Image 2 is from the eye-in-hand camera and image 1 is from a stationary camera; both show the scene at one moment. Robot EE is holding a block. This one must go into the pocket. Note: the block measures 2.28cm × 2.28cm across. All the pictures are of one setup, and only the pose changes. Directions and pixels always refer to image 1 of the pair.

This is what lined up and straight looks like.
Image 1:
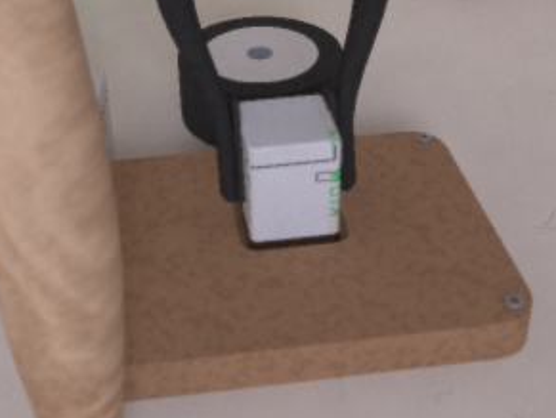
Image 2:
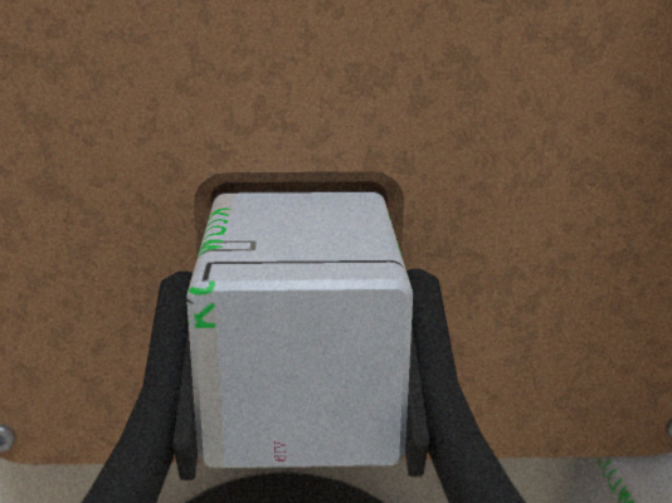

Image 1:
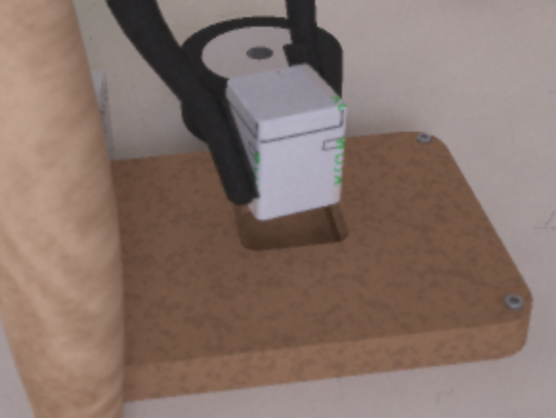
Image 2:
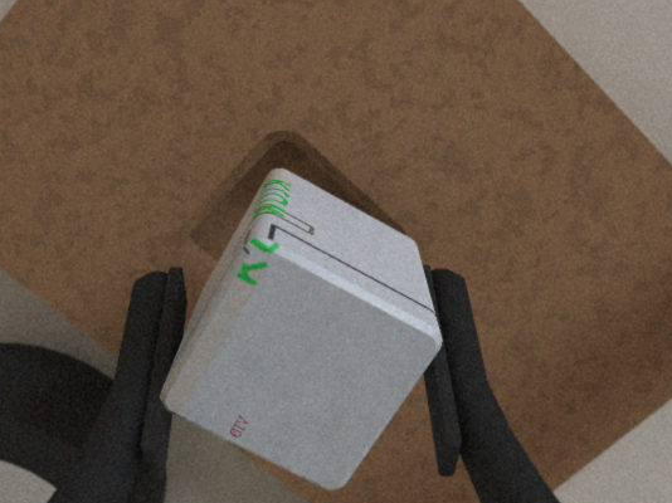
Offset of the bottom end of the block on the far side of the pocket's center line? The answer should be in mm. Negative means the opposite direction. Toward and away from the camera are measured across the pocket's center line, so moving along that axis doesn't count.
-2.7
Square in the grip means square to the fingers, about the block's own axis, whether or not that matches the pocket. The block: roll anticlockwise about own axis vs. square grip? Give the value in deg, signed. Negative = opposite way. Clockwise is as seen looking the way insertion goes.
-30
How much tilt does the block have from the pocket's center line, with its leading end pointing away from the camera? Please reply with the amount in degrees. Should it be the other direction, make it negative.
0
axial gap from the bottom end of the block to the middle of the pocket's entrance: 10.1 mm

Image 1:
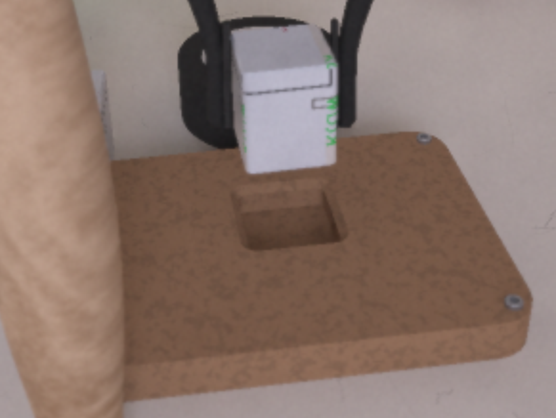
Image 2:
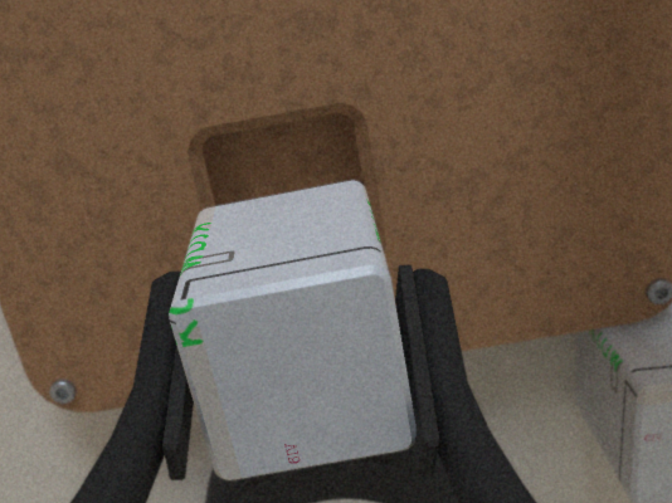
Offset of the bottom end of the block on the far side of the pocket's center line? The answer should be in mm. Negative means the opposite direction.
3.4
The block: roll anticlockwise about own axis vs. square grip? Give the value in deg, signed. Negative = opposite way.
11
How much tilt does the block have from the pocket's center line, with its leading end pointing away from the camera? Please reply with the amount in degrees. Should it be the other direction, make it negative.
0
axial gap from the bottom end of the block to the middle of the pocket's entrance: 18.9 mm

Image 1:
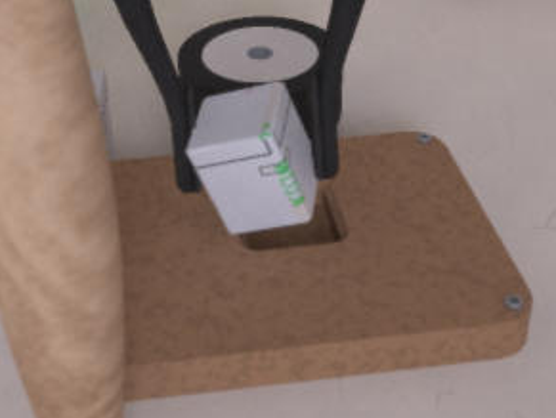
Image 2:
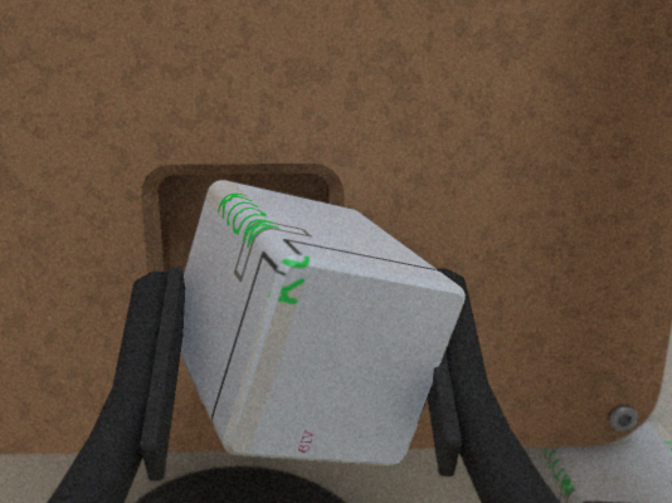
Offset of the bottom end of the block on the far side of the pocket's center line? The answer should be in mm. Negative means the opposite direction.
-0.4
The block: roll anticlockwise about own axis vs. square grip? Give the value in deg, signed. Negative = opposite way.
-19
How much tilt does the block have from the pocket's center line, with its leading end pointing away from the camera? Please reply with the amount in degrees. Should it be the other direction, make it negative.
3
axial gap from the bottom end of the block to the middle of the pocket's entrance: 4.6 mm

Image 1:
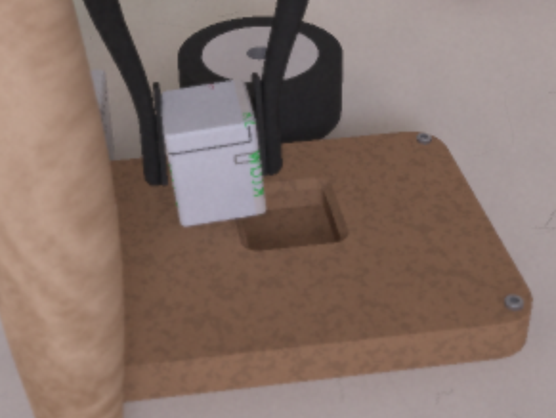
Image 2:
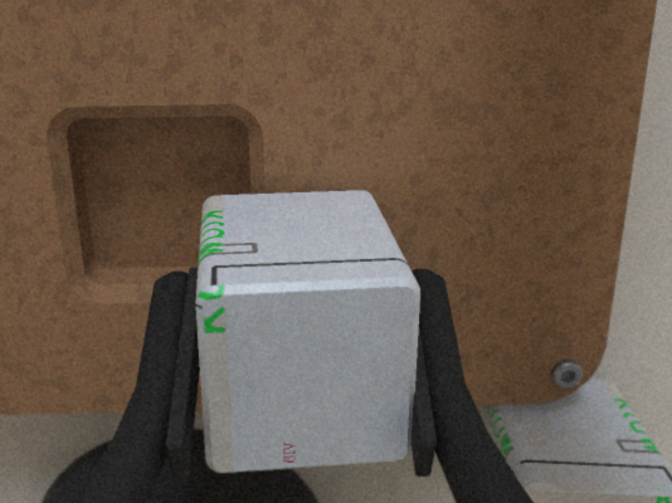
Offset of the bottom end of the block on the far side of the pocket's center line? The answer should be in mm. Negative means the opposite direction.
6.5
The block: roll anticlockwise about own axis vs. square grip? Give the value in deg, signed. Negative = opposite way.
0
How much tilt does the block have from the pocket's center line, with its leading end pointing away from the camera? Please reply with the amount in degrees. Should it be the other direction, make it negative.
0
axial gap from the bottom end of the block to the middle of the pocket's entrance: 1.1 mm
